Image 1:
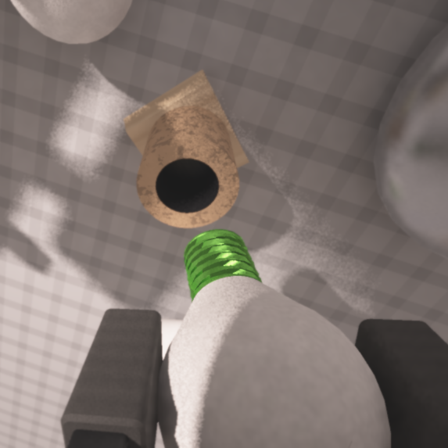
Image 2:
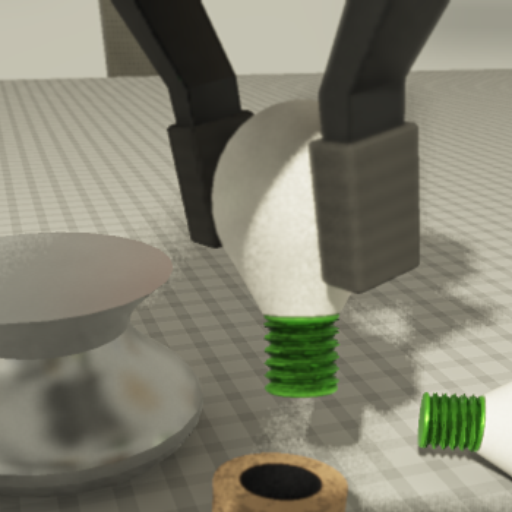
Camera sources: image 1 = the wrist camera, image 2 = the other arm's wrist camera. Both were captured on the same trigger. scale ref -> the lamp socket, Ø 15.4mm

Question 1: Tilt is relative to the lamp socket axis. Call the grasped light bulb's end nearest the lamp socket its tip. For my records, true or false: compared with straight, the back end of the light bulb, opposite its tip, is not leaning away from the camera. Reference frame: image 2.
False

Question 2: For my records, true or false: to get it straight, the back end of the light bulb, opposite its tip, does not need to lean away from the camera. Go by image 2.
True

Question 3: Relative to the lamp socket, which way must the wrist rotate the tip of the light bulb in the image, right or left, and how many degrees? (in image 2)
Left, 5 degrees

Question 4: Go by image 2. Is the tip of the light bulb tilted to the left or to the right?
The tip is tilted to the right.

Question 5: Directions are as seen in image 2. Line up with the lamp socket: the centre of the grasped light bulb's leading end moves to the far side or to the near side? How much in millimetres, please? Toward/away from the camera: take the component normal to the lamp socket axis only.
10 mm to the near side

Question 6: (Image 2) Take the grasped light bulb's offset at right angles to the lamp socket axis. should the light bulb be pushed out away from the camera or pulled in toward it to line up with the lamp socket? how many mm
pulled in toward the camera, 10 mm
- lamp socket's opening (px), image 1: (186,187)
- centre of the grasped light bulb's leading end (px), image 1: (213,252)
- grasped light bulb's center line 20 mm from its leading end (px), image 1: (238,330)
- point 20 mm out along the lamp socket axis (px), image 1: (185,239)
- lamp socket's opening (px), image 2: (280,480)
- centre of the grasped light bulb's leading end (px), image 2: (301,390)
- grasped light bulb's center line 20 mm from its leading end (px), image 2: (301,276)
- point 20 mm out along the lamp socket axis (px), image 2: (289,375)
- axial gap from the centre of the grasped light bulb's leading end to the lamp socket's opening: 14 mm
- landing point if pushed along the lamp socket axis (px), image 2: (295,459)
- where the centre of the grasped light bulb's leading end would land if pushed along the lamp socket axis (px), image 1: (211,215)

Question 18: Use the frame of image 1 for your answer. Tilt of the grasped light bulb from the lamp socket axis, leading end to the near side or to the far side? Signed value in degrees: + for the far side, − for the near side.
-1
